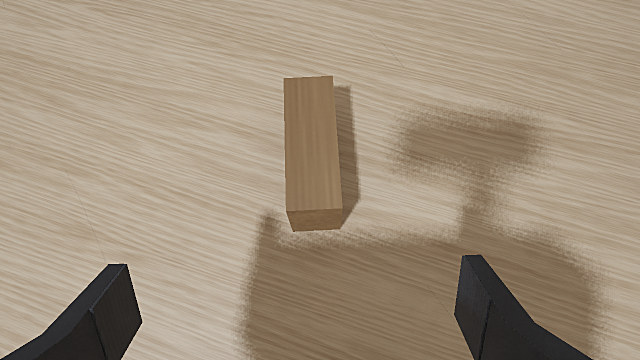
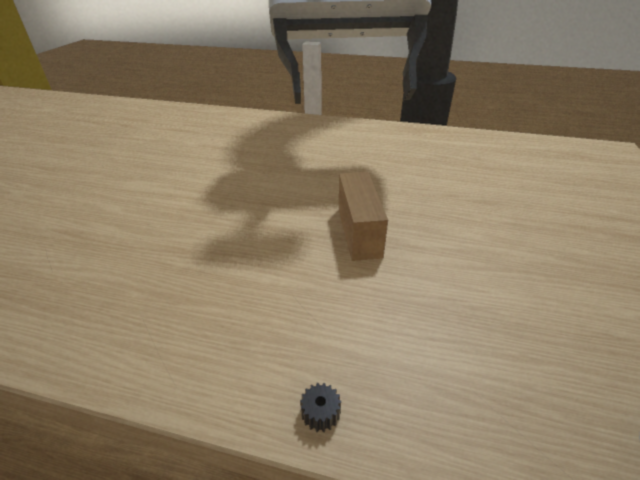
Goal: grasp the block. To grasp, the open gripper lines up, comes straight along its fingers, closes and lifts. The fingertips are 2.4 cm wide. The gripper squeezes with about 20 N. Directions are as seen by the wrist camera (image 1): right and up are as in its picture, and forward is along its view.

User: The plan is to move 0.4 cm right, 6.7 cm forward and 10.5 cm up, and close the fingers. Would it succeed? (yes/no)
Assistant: no
